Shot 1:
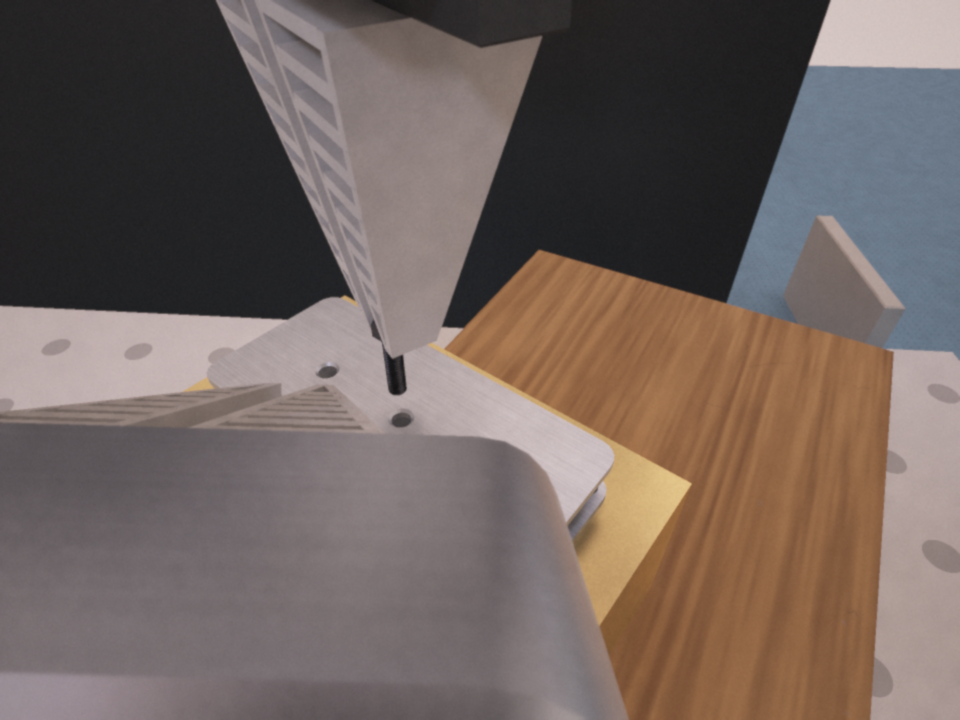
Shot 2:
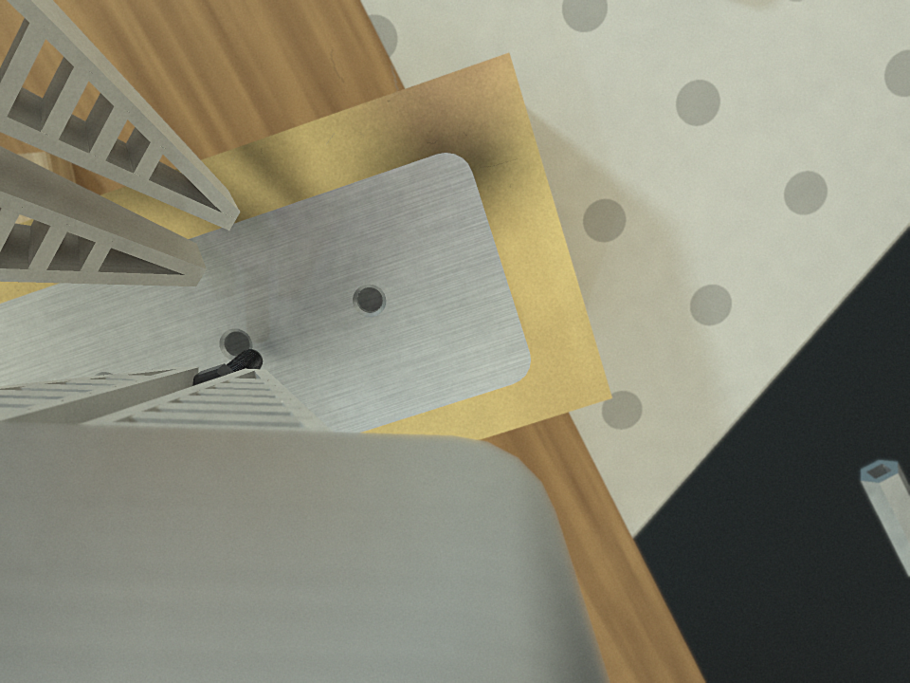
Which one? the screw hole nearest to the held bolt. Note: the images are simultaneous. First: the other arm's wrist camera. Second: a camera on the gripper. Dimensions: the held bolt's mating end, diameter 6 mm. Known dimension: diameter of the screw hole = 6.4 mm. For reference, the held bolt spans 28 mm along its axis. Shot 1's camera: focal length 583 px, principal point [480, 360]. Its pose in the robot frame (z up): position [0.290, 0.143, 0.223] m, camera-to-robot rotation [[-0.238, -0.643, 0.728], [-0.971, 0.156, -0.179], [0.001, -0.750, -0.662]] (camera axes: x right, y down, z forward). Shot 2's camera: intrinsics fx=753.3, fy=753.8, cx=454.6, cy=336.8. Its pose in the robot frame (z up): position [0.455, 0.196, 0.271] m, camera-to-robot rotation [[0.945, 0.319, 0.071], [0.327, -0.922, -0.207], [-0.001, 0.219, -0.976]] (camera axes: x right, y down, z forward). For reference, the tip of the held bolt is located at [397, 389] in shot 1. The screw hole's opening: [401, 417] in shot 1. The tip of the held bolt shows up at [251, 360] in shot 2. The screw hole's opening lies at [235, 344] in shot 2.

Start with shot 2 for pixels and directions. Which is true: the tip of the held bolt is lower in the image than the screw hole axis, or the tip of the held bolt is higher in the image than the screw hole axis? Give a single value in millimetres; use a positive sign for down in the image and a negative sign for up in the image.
2

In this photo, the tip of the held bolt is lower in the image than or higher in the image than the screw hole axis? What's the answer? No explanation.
lower
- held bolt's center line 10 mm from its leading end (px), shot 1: [394, 366]
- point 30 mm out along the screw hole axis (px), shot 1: [391, 344]
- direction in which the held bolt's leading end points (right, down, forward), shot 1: [-0.01, 0.74, 0.67]
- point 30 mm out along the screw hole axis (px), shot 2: [195, 377]
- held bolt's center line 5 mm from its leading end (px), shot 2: [245, 365]
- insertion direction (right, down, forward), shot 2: [0.00, -0.22, 0.98]
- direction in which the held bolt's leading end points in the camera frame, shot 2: [0.01, -0.22, 0.98]
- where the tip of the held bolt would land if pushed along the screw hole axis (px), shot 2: [258, 353]
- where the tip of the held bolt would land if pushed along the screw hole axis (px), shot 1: [399, 404]
